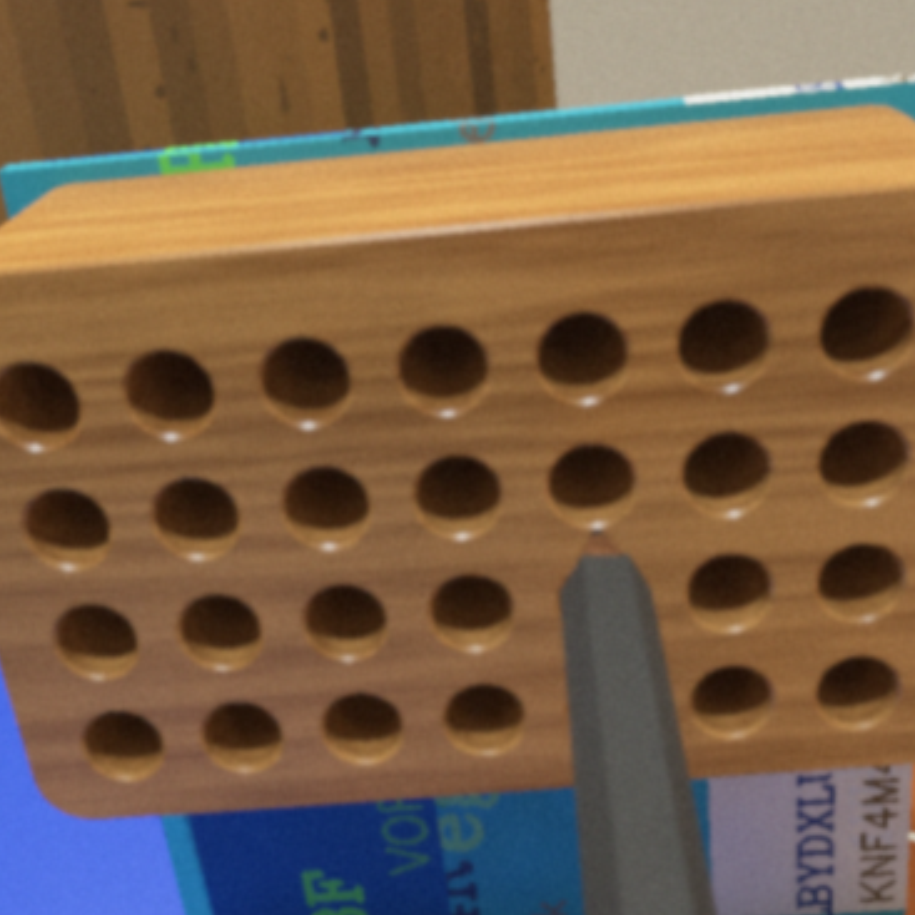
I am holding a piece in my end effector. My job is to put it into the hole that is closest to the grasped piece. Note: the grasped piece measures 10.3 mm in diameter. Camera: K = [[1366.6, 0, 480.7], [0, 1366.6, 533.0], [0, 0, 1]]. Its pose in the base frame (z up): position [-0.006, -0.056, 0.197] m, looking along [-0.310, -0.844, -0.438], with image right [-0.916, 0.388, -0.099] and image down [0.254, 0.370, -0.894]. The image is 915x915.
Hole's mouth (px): (591, 486)
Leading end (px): (597, 531)
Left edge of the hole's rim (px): (549, 491)
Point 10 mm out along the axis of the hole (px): (596, 520)
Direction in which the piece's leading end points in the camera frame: [0.01, -0.45, 0.90]
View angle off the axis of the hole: 24°
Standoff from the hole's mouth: 7.7 mm
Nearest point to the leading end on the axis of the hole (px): (595, 512)
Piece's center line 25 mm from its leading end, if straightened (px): (610, 636)
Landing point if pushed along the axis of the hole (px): (593, 505)

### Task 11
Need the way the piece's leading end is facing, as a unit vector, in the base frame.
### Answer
[-0.40, -0.92, 0.00]

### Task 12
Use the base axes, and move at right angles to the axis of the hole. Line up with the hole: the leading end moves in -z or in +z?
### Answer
+z

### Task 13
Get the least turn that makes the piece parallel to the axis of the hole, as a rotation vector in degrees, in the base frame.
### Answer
[0, 0, 0]

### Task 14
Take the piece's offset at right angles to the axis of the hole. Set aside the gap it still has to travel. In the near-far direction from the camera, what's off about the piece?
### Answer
It's too far from the camera.

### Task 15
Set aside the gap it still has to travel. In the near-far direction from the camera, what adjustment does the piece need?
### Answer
Move it nearer the camera.

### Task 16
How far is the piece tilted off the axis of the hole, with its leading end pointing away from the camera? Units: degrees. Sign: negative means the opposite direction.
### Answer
0
